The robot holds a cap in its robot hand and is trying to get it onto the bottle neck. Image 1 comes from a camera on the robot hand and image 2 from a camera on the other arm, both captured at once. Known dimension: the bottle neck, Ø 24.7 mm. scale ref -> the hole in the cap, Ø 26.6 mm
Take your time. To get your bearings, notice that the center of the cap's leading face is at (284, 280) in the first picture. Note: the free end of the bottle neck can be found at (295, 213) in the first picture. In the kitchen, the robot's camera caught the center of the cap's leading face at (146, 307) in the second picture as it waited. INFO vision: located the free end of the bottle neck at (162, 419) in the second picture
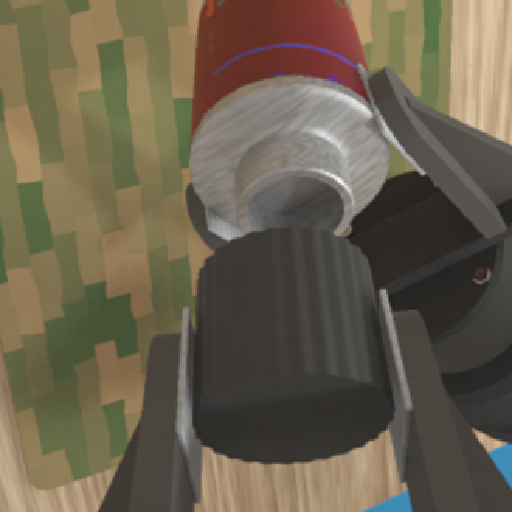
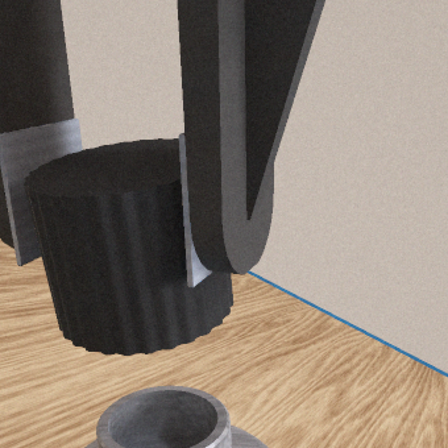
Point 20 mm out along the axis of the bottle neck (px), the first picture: (304, 290)
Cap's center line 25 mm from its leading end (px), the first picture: (294, 416)
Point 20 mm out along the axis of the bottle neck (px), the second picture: (153, 321)
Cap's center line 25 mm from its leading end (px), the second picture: (123, 170)
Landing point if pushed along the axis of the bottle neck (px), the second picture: (156, 404)
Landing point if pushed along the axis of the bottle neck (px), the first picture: (277, 201)
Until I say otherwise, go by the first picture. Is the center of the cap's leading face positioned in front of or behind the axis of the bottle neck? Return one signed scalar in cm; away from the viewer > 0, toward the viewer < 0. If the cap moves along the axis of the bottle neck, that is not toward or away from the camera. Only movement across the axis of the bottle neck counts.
-0.39
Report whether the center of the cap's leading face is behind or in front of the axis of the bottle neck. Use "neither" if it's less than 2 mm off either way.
In front
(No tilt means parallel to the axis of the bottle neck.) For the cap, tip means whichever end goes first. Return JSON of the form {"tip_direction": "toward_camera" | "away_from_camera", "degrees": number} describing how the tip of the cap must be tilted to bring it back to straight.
{"tip_direction": "away_from_camera", "degrees": 5.4}
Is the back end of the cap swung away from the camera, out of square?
Yes
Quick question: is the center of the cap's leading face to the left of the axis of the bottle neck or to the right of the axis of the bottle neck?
Left
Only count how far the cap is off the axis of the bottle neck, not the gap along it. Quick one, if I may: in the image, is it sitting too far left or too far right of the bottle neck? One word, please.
left
